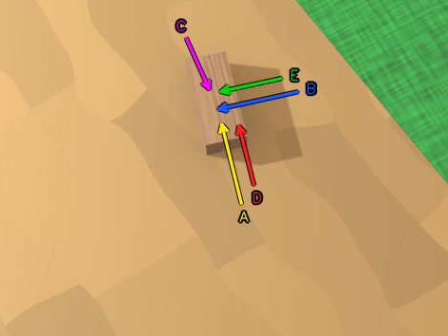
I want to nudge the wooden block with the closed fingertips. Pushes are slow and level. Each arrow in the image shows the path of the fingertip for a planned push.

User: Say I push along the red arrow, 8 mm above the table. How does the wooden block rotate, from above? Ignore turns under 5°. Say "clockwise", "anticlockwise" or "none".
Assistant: anticlockwise
